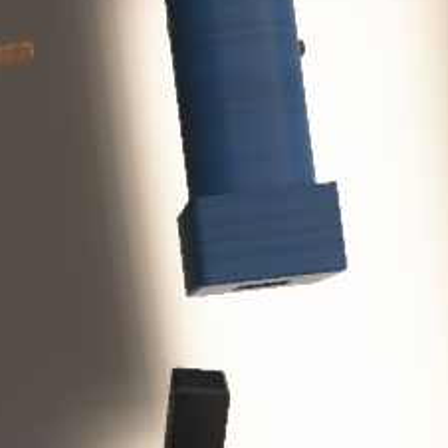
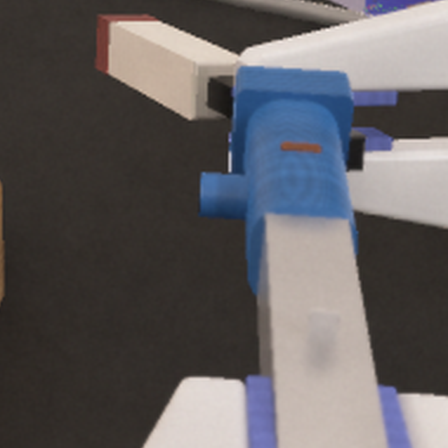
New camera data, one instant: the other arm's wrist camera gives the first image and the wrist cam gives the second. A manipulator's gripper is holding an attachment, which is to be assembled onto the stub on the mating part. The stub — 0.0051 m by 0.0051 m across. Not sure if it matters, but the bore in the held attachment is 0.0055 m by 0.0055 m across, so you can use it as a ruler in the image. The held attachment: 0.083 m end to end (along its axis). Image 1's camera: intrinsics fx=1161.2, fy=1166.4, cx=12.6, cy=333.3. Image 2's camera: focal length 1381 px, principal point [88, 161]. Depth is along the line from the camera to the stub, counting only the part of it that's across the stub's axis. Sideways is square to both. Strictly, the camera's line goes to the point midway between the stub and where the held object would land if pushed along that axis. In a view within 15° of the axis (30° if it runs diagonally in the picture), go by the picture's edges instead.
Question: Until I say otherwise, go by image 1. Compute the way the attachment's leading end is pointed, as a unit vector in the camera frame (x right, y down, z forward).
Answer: [0.11, 0.99, -0.05]
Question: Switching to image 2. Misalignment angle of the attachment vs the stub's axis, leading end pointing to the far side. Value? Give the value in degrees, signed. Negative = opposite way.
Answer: 19
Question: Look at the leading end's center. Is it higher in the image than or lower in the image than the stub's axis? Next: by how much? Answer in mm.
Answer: 1 mm higher
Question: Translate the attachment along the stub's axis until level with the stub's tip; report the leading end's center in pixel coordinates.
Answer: [270, 110]
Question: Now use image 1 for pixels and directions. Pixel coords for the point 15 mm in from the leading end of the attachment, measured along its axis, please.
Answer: [244, 140]
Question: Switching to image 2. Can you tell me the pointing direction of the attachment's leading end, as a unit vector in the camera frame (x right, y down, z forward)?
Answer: [0.09, -0.42, 0.90]
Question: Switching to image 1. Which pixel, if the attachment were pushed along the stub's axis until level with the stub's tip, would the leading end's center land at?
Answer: [256, 330]
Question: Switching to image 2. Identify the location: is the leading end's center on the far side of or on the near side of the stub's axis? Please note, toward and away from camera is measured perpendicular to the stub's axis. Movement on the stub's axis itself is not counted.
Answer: Near side
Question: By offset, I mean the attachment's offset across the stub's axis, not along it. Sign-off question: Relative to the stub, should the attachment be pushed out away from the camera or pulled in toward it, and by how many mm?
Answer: Out away from the camera, 15 mm
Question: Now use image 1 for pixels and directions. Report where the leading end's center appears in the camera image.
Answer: [262, 285]
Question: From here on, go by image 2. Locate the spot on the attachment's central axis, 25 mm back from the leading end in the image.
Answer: [296, 204]
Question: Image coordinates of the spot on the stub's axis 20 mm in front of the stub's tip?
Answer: [431, 195]
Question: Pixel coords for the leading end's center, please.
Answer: [287, 118]
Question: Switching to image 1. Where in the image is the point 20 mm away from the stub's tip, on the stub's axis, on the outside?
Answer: [224, 168]
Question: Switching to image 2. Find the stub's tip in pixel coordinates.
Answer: [350, 154]
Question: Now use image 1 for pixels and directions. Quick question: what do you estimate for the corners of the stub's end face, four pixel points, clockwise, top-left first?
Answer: [171, 365], [225, 368], [231, 391], [175, 387]
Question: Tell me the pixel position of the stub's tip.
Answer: [201, 378]
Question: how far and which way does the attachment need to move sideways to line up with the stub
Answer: 5 mm left
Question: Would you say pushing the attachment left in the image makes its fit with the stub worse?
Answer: No
